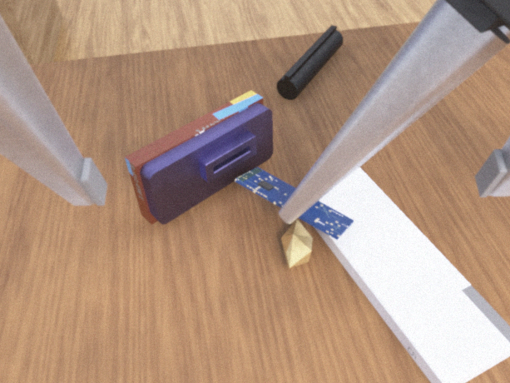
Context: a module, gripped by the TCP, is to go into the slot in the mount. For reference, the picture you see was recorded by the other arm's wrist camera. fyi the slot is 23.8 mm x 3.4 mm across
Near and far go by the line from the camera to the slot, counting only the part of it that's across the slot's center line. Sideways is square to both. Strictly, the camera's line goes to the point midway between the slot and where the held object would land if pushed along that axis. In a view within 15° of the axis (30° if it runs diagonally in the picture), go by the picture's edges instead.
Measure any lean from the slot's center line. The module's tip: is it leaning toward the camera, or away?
toward

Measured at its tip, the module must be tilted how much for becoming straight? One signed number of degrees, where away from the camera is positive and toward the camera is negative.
+14°

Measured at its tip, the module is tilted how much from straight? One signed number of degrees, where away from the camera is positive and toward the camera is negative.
-14°

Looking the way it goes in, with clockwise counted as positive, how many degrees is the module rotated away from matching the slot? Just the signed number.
+24

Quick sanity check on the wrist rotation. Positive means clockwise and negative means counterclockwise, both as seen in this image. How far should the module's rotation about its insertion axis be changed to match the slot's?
-24°

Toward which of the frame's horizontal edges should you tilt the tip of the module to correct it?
Toward the top edge

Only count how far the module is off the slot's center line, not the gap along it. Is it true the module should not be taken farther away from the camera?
Yes

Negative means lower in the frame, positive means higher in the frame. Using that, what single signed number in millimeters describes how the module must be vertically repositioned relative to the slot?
+1.8 mm

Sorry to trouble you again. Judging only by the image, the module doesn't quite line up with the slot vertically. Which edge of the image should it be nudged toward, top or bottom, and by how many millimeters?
Top, 1.8 mm

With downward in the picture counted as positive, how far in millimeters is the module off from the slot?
+1.8 mm
